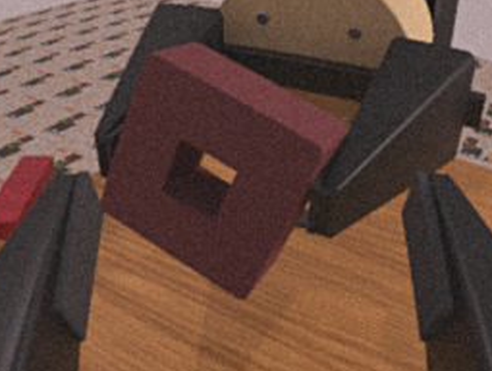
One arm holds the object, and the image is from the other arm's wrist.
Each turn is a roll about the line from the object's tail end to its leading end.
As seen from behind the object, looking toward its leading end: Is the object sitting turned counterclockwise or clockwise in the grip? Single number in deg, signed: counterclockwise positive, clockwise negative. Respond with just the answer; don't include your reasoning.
18.5
